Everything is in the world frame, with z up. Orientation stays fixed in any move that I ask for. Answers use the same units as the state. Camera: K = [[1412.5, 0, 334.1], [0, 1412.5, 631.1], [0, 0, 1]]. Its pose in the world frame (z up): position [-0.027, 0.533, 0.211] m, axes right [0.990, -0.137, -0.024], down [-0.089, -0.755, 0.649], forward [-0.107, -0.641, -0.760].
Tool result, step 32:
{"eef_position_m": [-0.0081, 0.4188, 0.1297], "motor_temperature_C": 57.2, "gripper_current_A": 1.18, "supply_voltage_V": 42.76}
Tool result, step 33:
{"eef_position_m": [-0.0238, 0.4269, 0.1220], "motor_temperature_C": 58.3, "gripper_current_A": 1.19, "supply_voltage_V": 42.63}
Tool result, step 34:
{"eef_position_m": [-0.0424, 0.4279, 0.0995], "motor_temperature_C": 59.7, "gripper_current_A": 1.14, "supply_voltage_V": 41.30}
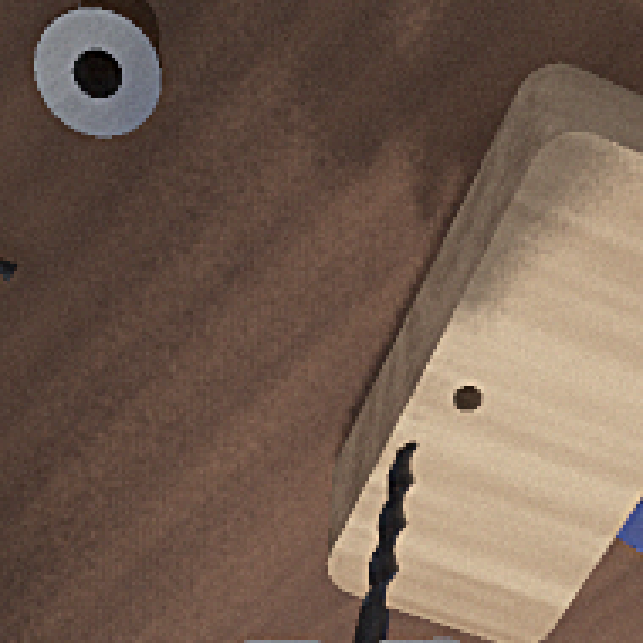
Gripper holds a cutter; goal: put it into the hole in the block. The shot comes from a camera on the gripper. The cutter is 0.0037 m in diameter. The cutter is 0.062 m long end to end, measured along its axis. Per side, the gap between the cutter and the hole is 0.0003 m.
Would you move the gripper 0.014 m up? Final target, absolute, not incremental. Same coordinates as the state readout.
[-0.0424, 0.4279, 0.1135]
